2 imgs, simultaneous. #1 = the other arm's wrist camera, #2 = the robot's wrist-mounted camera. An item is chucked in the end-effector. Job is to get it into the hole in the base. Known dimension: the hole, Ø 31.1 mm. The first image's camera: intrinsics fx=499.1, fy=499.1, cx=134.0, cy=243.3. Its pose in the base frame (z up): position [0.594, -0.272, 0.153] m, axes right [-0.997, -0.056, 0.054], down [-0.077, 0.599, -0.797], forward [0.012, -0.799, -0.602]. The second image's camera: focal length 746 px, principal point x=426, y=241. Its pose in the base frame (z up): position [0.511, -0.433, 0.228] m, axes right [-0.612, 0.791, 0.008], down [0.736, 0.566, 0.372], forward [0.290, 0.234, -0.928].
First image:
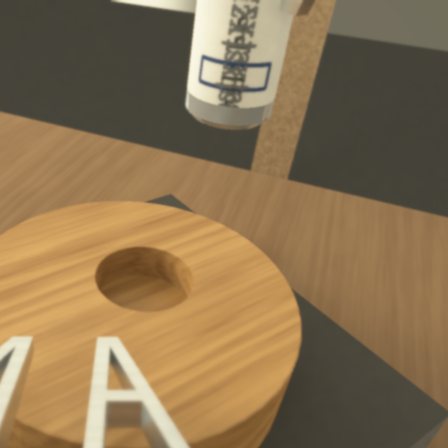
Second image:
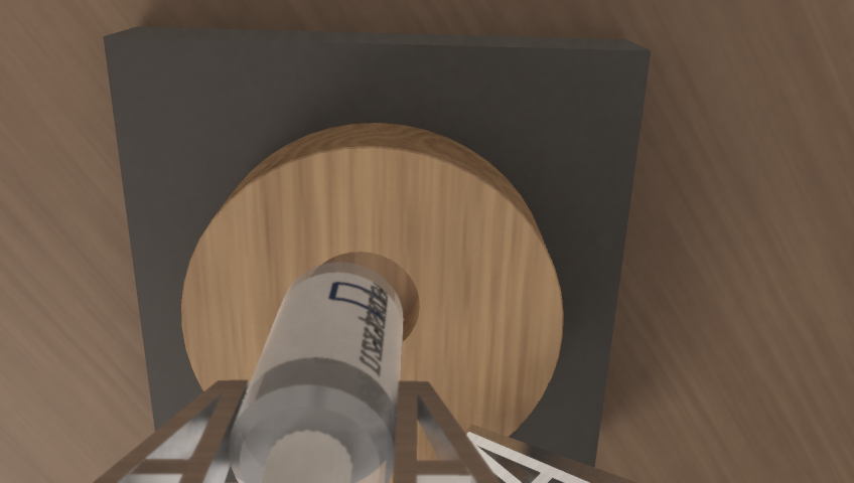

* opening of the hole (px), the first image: x=144, y=276
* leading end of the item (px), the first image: x=226, y=115
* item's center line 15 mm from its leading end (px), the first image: x=236, y=59
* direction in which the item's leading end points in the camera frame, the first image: [-0.05, 0.80, 0.60]
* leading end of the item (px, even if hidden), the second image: x=343, y=312
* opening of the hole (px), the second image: x=361, y=305
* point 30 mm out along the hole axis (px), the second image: x=351, y=365
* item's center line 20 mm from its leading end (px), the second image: x=331, y=368
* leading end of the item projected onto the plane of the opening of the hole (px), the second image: x=362, y=223
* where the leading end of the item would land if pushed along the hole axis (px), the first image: x=202, y=254

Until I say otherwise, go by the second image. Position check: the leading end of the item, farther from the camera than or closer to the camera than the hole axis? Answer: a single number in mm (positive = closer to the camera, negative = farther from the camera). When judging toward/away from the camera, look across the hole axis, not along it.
23.0

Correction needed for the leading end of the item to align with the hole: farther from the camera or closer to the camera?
farther
